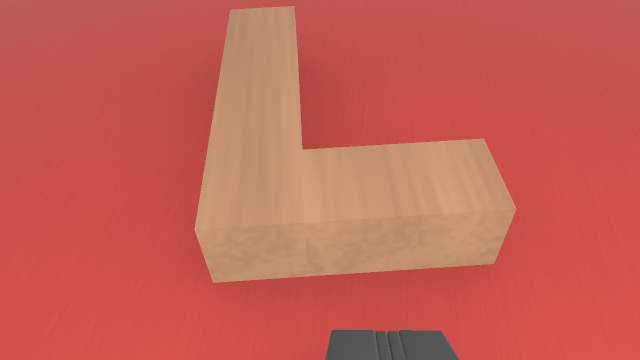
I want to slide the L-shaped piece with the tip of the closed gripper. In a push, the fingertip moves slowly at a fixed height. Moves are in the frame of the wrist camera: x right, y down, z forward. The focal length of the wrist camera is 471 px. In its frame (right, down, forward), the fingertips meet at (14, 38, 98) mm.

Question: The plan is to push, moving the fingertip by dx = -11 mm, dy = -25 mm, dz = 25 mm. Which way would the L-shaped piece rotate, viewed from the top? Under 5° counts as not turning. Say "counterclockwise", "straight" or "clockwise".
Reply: straight

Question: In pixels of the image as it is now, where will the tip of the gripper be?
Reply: (329, 227)

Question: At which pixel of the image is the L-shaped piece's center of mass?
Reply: (298, 140)

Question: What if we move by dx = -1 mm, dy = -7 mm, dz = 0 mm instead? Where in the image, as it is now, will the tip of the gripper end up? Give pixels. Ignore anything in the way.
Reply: (380, 324)

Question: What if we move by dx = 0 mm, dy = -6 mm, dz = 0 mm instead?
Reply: (386, 332)
